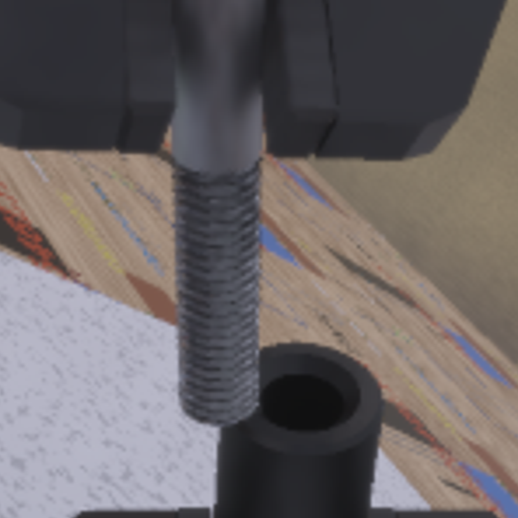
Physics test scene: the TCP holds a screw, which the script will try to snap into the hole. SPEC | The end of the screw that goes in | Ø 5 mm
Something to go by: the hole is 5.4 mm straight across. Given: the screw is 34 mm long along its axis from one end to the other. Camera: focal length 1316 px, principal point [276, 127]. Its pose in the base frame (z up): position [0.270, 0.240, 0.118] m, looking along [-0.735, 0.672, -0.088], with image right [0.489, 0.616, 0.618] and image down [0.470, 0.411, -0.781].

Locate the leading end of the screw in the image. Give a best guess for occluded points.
[218, 399]

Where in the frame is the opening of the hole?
[303, 391]

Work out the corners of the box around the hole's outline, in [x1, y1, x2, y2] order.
[260, 362, 345, 421]

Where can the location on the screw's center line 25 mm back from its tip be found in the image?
[215, 34]

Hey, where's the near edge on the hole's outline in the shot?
[301, 421]

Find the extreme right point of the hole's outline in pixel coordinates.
[345, 394]

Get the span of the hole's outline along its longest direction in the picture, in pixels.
86 px

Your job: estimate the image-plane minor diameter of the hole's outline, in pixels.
58 px

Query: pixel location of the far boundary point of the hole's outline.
[304, 362]

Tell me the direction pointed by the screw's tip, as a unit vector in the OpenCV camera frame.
[-0.02, 0.85, 0.52]

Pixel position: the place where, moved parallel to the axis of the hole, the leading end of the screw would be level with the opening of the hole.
[218, 412]

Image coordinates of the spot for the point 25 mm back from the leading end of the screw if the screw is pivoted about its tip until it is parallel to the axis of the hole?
[239, 31]

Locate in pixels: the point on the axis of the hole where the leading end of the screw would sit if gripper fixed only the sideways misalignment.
[304, 378]

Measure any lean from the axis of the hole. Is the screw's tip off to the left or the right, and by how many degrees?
The right, 2.7°

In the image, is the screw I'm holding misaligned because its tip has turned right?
Yes

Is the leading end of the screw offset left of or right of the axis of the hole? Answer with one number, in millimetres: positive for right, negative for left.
-5

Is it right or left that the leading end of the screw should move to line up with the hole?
right

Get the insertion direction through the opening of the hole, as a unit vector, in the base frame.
[0.00, 0.65, -0.76]

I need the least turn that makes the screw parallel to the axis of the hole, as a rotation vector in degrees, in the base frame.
[-3, 0, 0]

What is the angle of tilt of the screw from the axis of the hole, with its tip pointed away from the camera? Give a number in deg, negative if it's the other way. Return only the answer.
+1.2

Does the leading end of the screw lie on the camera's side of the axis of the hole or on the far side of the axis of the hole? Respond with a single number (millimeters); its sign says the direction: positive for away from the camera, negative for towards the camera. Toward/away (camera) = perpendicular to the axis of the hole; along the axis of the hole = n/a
-3

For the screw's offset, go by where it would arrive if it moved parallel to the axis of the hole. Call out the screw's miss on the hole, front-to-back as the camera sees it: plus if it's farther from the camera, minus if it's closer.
-3 mm
